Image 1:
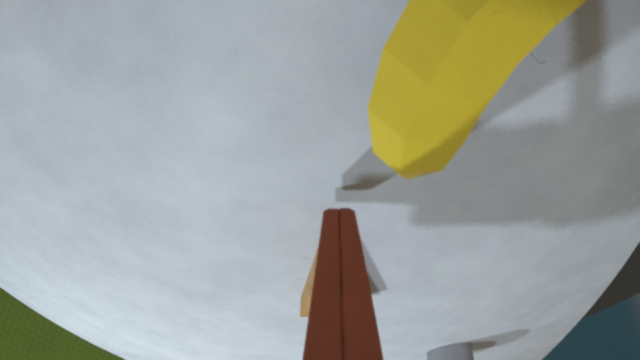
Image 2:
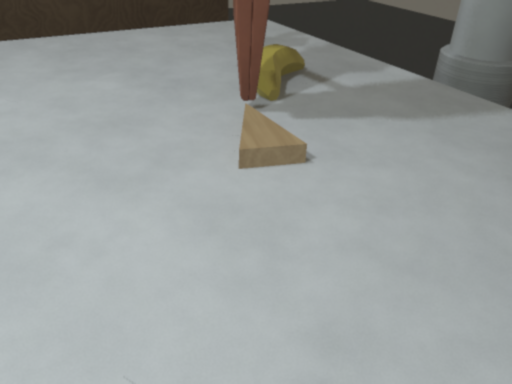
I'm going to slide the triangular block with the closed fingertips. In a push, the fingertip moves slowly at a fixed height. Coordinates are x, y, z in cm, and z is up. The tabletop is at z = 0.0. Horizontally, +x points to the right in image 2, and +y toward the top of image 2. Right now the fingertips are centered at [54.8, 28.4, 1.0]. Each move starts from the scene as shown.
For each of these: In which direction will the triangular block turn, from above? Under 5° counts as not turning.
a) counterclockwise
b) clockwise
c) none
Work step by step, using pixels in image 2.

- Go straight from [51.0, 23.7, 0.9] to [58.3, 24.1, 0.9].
Center of mass: [262, 139]
Path: [197, 121] to [292, 122]
Looking along the push, its line passes 2.8 cm left of the center of mass.
Pushing on the left turns it clockwise.
Answer: b

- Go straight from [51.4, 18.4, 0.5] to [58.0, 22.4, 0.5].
Center of mass: [262, 139]
Path: [196, 157] to [289, 136]
The line of the push goes through the center of mass.
The fingertip meets that side 33° from head-on, so it slides along it, and the force ends up right of the center of mass.
That turns it counterclockwise.
Answer: a
